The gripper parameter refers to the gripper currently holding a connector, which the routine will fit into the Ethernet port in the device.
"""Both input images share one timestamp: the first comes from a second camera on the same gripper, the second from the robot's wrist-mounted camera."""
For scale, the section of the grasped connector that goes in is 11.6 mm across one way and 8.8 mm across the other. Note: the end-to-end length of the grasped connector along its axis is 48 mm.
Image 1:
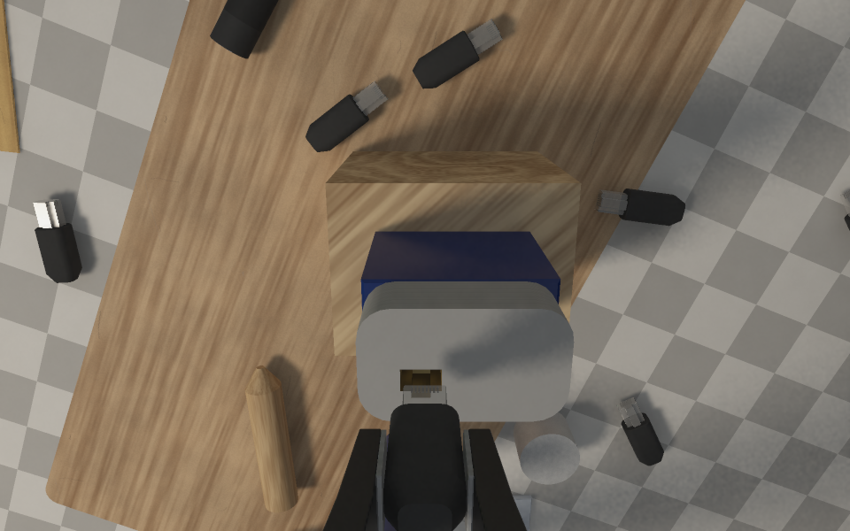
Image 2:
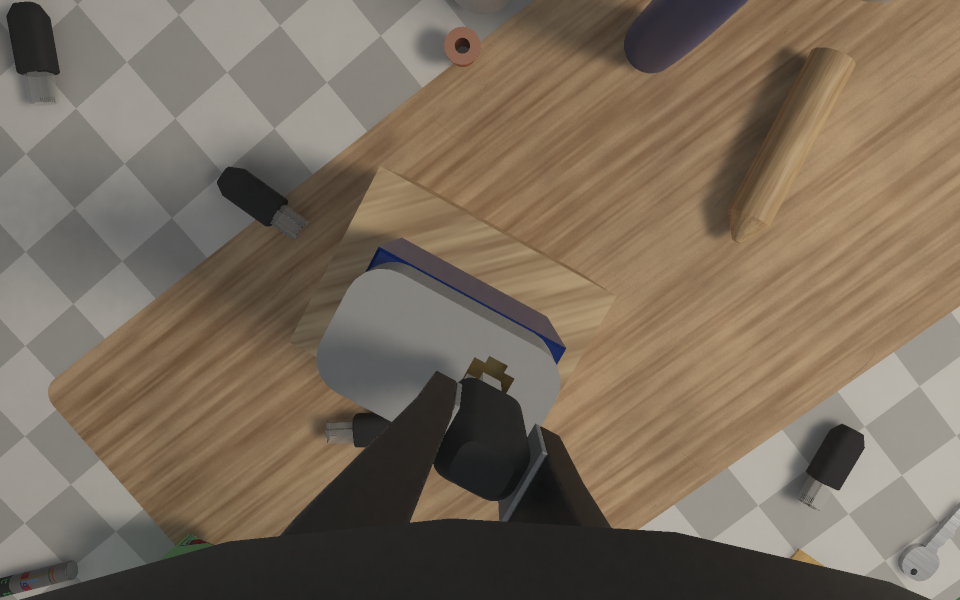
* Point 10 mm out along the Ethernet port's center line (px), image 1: (420, 398)
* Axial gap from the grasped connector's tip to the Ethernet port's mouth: 1.16 cm
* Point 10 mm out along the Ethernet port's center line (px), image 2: (488, 389)
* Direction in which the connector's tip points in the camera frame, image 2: [0.00, -0.14, 0.99]
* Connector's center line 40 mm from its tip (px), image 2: (481, 453)
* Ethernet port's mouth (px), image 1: (420, 380)
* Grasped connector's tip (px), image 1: (424, 395)
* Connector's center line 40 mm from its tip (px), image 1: (424, 494)
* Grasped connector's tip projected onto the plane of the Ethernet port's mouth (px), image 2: (481, 383)
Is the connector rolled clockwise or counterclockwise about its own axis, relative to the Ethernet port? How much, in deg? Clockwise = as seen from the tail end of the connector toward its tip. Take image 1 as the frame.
0°
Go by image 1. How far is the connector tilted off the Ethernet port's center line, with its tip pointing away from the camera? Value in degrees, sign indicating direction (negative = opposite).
0
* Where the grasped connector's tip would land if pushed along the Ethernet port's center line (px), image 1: (424, 375)
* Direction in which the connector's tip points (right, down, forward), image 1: [0.00, -0.32, 0.95]
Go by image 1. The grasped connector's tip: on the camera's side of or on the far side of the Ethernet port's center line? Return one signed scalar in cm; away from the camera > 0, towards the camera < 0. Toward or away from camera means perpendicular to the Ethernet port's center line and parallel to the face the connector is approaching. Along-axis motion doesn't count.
-0.18
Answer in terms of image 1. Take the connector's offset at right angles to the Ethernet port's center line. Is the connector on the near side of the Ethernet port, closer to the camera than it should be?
Yes
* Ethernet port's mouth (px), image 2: (488, 379)
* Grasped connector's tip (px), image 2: (481, 395)
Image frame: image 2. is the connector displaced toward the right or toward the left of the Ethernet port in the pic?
toward the left
